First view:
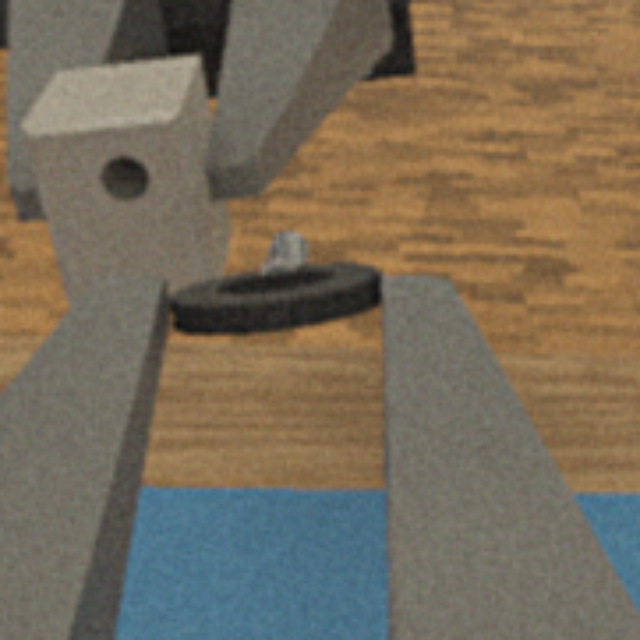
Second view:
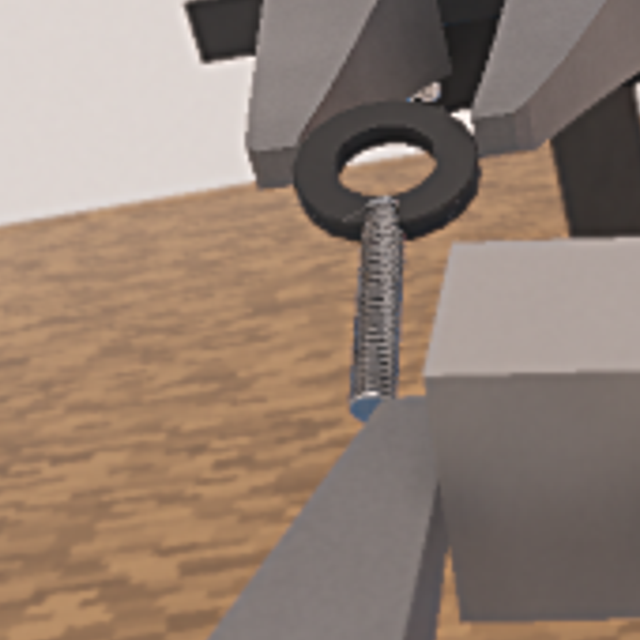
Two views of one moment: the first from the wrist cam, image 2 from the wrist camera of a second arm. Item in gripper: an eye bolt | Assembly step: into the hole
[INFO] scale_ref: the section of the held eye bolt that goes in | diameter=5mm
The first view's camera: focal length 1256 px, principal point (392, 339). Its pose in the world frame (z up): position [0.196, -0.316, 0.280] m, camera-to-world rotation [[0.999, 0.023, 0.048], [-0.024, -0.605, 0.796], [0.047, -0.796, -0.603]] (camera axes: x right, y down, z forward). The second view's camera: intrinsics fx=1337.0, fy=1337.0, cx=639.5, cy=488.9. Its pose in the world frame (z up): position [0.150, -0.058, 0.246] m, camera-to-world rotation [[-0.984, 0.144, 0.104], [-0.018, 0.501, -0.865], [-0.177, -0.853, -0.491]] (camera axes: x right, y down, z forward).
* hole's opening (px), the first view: (125, 179)
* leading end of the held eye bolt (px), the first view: (289, 249)
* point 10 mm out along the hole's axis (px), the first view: (112, 210)
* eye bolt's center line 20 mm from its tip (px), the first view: (283, 272)
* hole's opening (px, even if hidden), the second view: (550, 309)
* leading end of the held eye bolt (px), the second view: (372, 410)
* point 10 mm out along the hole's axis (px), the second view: (555, 259)
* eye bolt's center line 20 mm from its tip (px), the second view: (381, 269)
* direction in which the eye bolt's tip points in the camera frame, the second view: [0.06, 0.82, -0.57]
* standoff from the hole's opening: 0.8 mm
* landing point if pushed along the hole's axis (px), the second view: (371, 415)
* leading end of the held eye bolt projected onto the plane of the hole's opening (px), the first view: (289, 246)
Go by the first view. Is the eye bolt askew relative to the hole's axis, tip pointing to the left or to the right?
right
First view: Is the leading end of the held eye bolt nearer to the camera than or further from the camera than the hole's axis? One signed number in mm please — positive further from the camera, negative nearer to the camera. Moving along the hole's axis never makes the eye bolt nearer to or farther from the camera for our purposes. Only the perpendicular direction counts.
3.5
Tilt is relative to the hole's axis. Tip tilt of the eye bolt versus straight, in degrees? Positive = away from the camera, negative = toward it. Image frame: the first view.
+17°
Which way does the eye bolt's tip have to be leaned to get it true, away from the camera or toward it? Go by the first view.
Toward
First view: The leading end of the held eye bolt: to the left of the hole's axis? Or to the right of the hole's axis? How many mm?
22.2 mm right
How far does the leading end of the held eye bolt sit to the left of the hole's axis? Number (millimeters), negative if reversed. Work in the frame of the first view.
-22.2
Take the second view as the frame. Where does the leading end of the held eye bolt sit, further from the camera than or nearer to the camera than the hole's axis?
further
